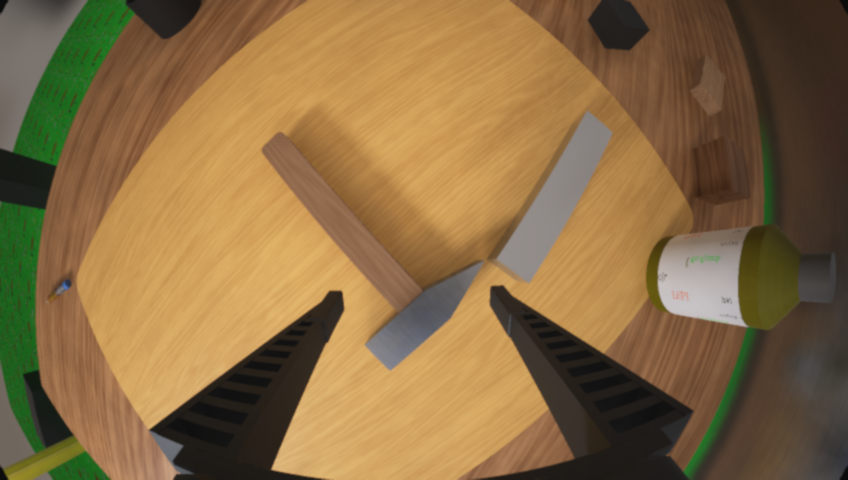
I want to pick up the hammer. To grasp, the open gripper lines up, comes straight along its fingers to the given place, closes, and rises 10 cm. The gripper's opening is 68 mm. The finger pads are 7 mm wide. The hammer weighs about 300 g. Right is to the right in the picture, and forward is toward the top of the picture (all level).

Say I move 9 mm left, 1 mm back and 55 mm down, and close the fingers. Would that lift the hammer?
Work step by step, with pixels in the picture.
Open fingertips: [350, 290] and [455, 288]
Their height above the table: 5 mm
Way in: a finger hits the hammer at [460, 301].
Answer: No
